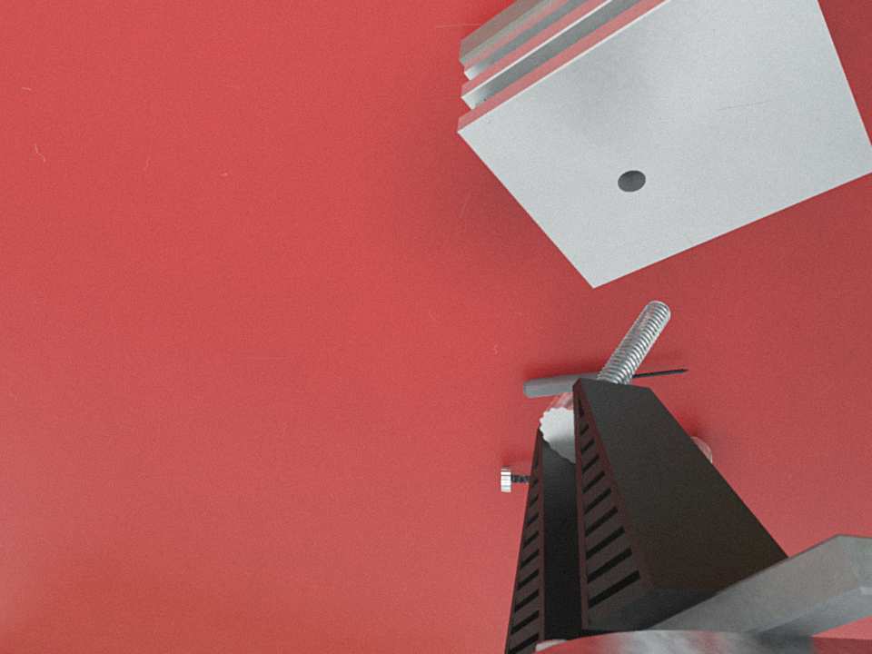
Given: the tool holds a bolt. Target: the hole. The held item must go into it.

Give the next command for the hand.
Swing the bolt's tail end 25° to the right and 19° away from the viewer, pivoting on its tip. Move the bolt 1.4 mm to the left and 9.1 mm toward the viewer. Then push it straight in.
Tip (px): (658, 311)
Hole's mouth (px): (631, 181)
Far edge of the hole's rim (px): (633, 191)
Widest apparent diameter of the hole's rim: 29 px
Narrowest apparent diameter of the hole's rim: 21 px
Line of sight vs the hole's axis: 39°
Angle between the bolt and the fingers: 37°
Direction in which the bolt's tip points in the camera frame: [0.56, -0.55, 0.62]
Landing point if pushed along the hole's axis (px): (641, 206)
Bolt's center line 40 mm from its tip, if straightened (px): (684, 467)
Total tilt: 31°
